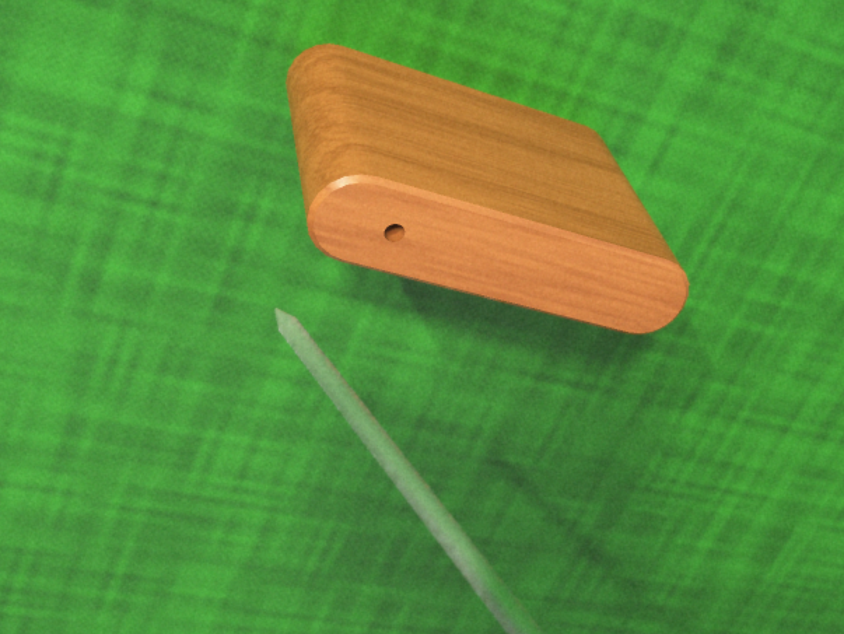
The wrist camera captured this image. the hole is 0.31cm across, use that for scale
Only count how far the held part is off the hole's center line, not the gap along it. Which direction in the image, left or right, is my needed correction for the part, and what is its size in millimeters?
Right, 16.9 mm
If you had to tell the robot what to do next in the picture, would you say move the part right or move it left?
I'd say move it right.
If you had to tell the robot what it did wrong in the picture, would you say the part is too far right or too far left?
I'd say it's too far left.
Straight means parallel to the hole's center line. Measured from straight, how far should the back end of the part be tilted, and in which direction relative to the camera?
3°, toward the camera
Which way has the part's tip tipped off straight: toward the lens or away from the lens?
Toward the lens, by 3°.
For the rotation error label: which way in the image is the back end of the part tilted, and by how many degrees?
Right, 19°
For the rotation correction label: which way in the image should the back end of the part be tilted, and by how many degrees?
Left, 19°
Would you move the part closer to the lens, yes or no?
No
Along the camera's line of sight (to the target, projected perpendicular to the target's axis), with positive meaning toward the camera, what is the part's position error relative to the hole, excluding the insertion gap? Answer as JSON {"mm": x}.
{"mm": 9.7}
